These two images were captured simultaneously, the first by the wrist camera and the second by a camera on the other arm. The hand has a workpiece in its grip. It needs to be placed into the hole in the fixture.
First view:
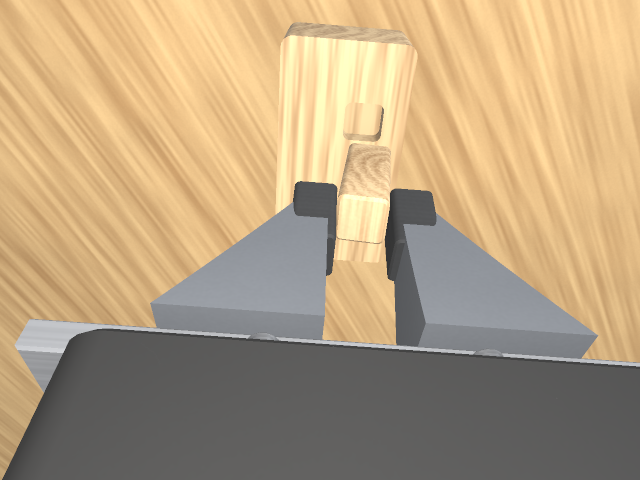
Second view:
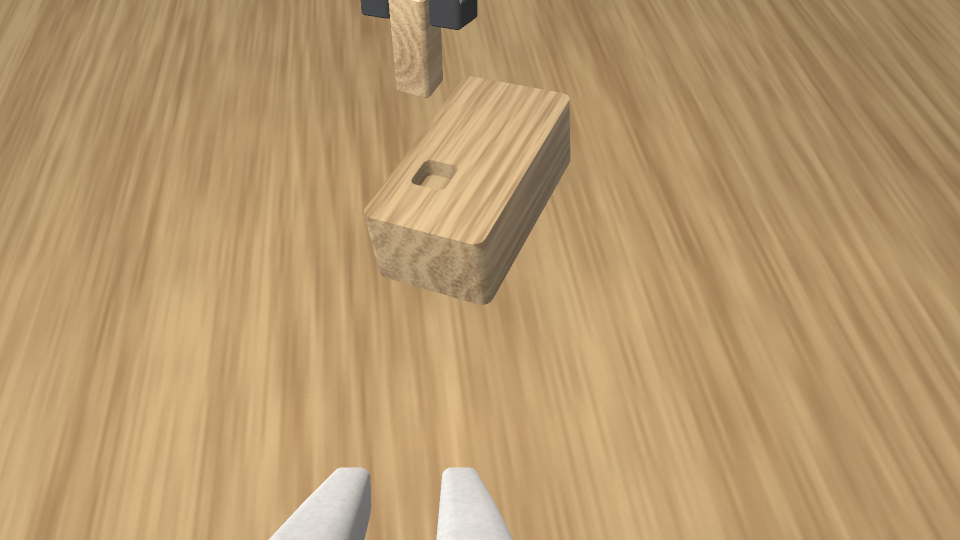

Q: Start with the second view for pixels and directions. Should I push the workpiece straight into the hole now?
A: Not yet. Tilt the workpiece's tail end 5 degrees left and 3 degrees away from the camera, pivoting on its tip. Then guide it straight in.
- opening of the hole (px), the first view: (363, 122)
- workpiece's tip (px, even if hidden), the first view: (368, 163)
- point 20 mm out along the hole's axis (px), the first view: (366, 143)
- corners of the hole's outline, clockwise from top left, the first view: (345, 101), (385, 104), (379, 142), (342, 139)
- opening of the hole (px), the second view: (434, 174)
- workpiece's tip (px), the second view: (420, 85)
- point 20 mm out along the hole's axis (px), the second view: (426, 127)
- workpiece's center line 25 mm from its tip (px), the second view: (415, 13)
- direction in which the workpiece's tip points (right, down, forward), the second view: [0.01, 0.66, 0.76]
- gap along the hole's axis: 36.1 mm
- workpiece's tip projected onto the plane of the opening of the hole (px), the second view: (435, 175)
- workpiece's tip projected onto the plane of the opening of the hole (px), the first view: (362, 122)
